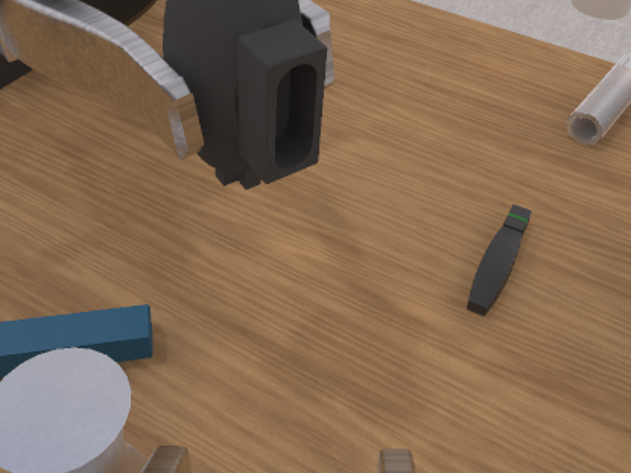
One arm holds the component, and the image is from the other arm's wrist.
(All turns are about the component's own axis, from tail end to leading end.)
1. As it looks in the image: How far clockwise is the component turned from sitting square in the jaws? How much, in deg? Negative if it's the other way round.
6
